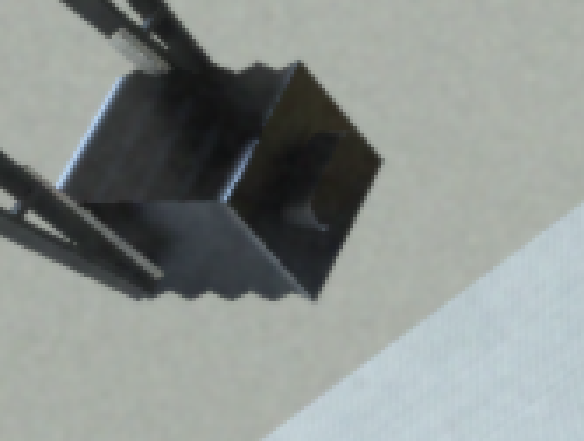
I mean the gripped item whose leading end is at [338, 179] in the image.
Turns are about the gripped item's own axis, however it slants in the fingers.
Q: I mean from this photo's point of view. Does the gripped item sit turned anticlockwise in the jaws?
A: Yes

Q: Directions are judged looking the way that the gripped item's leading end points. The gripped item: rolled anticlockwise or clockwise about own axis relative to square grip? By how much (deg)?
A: Clockwise, 4.8°

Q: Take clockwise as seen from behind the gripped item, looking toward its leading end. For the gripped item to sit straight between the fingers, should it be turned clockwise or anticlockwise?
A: Anticlockwise
